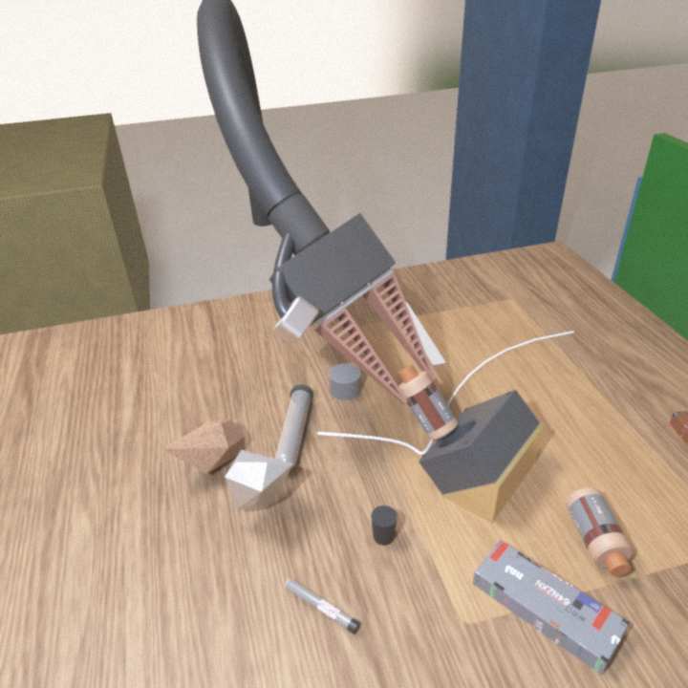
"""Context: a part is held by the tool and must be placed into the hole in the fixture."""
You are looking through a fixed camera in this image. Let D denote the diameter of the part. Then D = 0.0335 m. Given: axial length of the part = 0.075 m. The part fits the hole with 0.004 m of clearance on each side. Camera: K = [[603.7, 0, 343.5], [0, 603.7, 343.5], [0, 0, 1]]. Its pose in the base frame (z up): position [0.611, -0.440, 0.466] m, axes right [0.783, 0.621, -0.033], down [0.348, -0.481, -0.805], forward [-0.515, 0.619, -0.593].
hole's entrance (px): (456, 433)
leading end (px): (444, 432)
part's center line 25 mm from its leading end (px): (431, 411)
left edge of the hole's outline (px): (438, 445)
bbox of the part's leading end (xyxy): [432, 424, 457, 440]
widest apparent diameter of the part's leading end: 30 px
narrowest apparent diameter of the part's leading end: 6 px
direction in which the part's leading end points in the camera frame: [0.53, 0.85, 0.00]
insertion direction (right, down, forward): [0.59, 0.81, 0.04]
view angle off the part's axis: 77.8 deg
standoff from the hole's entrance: 1 mm
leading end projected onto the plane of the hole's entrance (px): (445, 433)
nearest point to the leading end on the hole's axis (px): (455, 432)
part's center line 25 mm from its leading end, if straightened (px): (430, 412)
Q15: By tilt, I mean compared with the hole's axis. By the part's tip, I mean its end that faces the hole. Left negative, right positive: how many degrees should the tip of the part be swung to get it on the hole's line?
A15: 3.9°
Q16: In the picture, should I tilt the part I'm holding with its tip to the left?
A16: No
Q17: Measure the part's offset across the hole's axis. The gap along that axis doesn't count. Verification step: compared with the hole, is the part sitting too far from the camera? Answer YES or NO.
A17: YES
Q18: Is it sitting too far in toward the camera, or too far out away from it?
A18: Too far out away from it
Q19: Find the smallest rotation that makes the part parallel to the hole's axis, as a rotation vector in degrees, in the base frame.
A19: [3, -1, 3]
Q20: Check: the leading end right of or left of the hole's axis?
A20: left
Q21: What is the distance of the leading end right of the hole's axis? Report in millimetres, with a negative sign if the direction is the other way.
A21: -8
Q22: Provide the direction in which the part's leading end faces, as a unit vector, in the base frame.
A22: [0.71, -0.07, -0.70]
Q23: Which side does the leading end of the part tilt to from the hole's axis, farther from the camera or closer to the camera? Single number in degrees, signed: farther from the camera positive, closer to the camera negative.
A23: -2.0
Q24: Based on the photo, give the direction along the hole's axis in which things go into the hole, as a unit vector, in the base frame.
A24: [0.72, 0.00, -0.69]
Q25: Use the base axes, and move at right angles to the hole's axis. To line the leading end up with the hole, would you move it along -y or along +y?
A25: -y
